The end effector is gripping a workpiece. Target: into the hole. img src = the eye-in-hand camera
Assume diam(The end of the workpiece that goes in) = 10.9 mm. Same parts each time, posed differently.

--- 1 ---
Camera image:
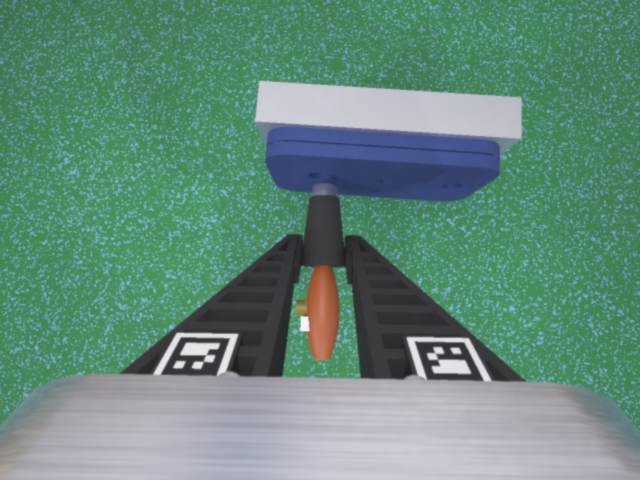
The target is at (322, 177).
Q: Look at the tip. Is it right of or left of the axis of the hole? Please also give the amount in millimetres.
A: Right, 1.4 mm
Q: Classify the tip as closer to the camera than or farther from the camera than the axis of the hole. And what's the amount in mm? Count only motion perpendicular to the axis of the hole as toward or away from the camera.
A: Farther, 1.8 mm
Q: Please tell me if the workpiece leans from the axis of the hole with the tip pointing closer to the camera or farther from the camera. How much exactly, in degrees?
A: 0 degrees
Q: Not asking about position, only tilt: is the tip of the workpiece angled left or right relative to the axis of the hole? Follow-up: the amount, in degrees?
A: Left, 3 degrees
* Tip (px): (324, 186)
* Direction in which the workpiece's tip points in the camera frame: [0.02, -0.99, 0.14]

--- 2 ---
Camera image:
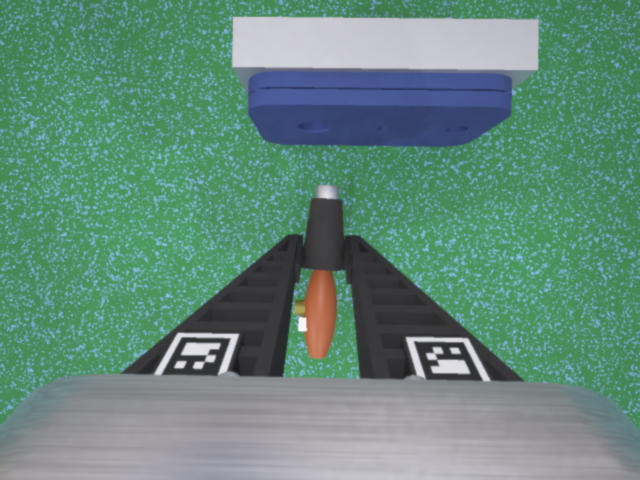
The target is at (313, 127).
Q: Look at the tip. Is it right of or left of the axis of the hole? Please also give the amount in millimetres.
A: Right, 6.4 mm
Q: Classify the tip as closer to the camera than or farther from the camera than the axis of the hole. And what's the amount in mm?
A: Farther, 12.7 mm
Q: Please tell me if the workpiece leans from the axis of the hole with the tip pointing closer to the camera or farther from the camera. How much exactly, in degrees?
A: Closer, 1 degree
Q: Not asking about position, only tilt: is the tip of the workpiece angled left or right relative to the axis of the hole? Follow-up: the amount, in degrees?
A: Right, 2 degrees
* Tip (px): (327, 186)
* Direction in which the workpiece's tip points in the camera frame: [0.06, -1.00, -0.02]

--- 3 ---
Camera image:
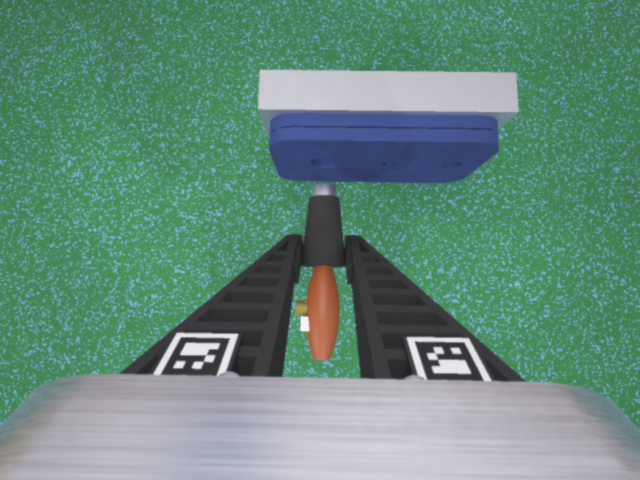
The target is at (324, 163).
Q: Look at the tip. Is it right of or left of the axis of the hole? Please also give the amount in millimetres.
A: 0.0 mm
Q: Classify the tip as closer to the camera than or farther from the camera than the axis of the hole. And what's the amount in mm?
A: 0.0 mm
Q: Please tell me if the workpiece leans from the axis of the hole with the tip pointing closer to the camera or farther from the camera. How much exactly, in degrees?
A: 0 degrees
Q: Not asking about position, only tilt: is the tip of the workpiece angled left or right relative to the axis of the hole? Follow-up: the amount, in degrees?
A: 0 degrees
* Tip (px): (324, 186)
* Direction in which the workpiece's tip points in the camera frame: [0.02, -0.99, 0.14]

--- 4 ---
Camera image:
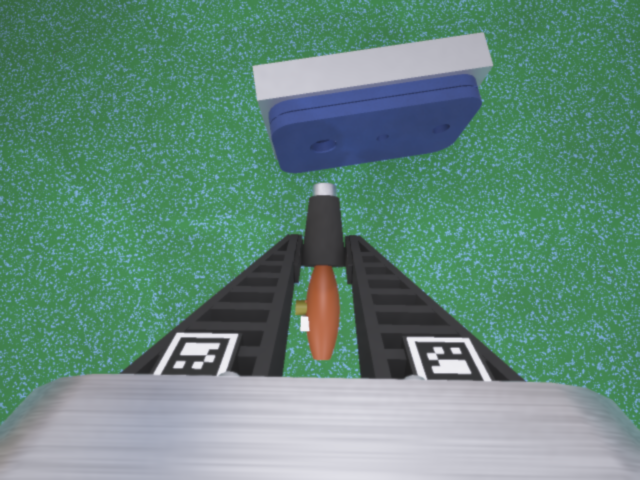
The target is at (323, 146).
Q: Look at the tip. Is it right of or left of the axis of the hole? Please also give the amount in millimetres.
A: Left, 2.8 mm
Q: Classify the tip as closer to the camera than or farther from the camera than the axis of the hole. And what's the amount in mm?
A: Closer, 7.3 mm
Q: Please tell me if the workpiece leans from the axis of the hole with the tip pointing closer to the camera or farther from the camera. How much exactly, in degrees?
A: Closer, 3 degrees
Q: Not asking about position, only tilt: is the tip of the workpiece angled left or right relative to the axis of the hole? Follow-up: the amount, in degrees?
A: Right, 10 degrees
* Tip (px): (324, 186)
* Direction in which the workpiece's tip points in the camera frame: [0.02, -0.99, 0.14]

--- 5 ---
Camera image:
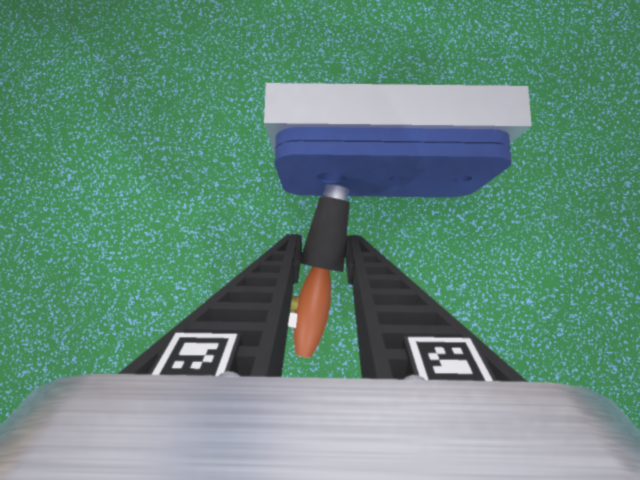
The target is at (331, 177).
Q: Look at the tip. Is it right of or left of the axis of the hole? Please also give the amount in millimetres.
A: Right, 2.7 mm
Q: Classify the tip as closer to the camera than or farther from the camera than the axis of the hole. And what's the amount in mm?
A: Farther, 0.4 mm
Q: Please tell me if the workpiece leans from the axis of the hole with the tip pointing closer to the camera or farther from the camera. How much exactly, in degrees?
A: Closer, 8 degrees
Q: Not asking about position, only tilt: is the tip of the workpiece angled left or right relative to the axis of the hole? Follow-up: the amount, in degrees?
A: Right, 11 degrees
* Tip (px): (337, 187)
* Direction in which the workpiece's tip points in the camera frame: [0.20, -0.98, 0.02]

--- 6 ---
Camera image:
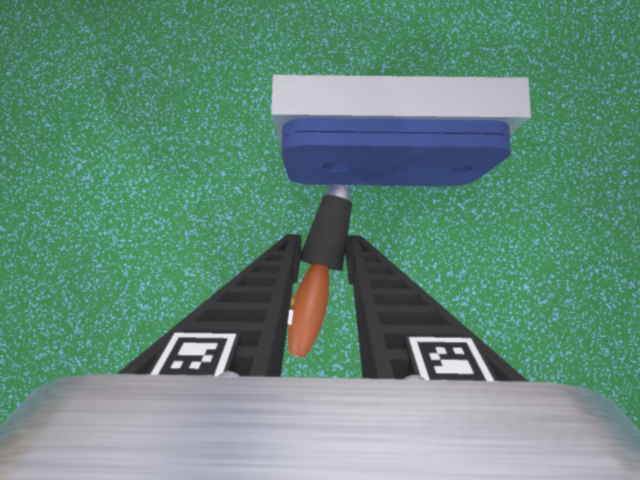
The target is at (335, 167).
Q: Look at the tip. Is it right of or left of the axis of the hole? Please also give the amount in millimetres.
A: Right, 2.3 mm
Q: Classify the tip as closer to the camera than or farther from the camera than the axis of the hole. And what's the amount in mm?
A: Closer, 0.8 mm
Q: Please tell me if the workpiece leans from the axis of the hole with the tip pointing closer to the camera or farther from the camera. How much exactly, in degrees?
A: Farther, 1 degree
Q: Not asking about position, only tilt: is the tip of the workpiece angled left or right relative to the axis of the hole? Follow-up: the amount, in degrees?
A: Right, 14 degrees
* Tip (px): (340, 188)
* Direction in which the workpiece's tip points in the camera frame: [0.25, -0.96, 0.14]

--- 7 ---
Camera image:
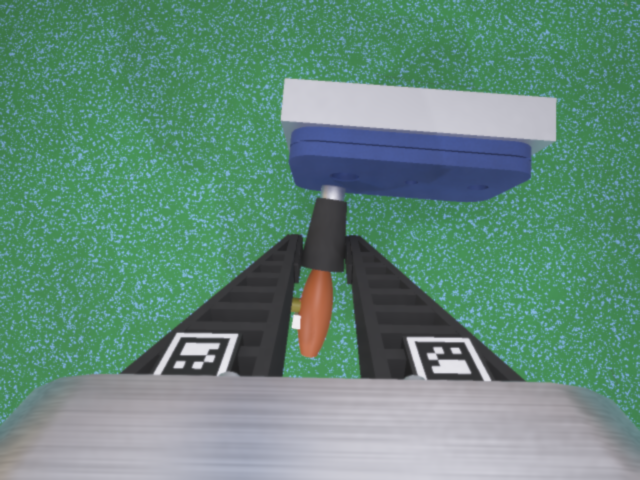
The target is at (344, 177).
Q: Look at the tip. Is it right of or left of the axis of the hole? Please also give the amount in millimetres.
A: Left, 4.6 mm
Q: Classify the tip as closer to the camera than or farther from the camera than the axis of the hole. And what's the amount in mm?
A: Farther, 1.0 mm
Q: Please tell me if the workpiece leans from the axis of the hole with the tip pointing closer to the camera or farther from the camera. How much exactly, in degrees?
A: Closer, 8 degrees
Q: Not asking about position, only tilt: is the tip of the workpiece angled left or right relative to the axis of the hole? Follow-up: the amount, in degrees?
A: Right, 4 degrees
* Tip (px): (333, 187)
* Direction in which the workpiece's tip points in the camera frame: [0.15, -0.99, -0.04]

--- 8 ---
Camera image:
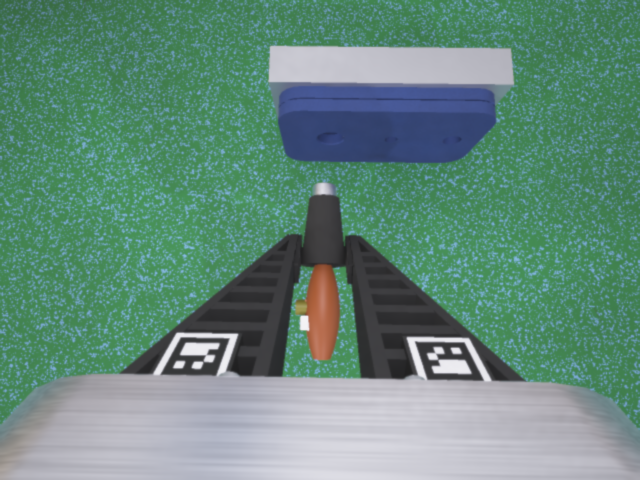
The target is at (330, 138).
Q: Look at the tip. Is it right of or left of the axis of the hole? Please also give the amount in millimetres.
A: Left, 2.5 mm
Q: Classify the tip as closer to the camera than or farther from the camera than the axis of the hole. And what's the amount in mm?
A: Closer, 4.1 mm
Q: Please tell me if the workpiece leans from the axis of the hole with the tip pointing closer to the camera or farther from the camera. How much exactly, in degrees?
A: 0 degrees
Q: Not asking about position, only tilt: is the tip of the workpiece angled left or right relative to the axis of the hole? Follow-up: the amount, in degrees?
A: 0 degrees
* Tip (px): (324, 186)
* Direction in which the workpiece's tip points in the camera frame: [0.02, -0.98, 0.18]
